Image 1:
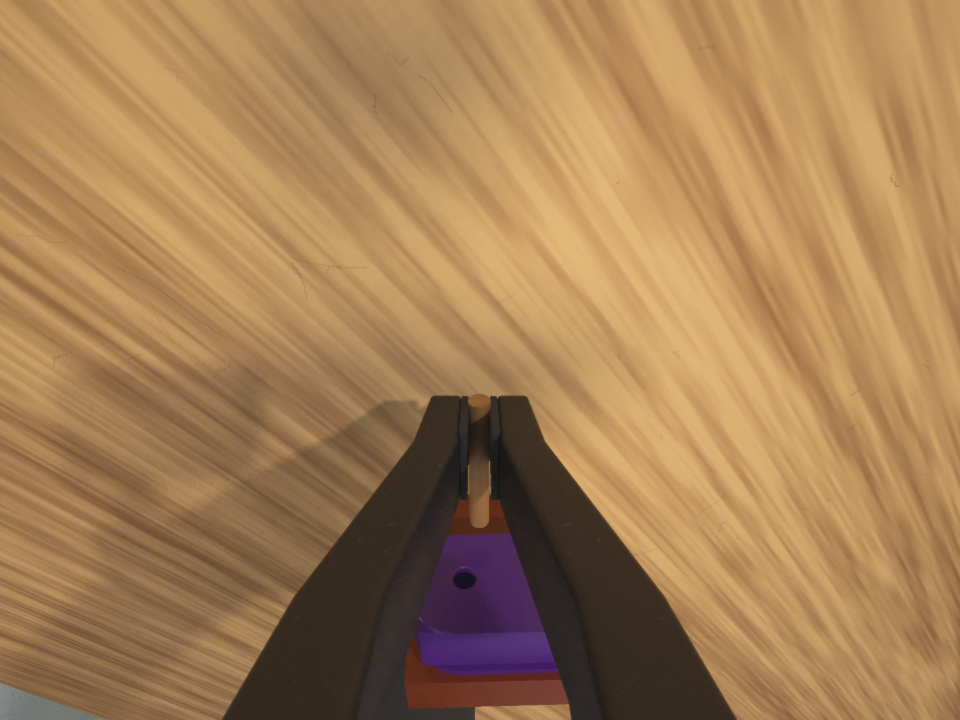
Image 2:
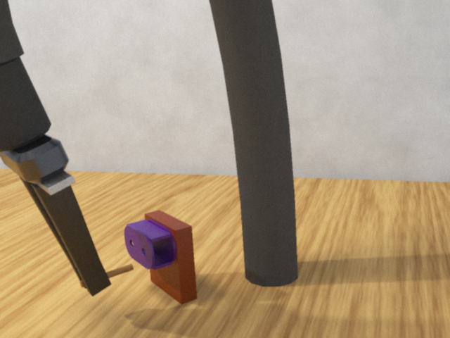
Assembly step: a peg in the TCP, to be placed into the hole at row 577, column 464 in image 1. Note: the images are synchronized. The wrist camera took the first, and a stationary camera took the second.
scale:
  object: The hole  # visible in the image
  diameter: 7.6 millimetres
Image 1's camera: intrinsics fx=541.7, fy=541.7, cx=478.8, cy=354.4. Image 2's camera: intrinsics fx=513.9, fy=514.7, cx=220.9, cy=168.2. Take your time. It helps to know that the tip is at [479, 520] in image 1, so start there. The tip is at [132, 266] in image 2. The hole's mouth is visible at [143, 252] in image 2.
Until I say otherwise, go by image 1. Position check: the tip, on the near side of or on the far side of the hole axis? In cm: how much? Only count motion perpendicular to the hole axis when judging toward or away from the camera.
far side, 1.4 cm
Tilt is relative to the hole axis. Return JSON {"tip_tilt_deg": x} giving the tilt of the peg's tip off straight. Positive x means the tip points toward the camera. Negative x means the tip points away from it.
{"tip_tilt_deg": 2.1}
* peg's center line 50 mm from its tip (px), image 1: [479, 404]
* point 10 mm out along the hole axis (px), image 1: [463, 559]
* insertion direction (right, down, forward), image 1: [0.00, 0.82, 0.58]
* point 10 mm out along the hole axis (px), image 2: [134, 254]
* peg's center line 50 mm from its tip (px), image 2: [82, 283]
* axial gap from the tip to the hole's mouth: 1.1 cm
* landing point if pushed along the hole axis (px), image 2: [142, 263]
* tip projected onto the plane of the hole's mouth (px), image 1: [479, 540]
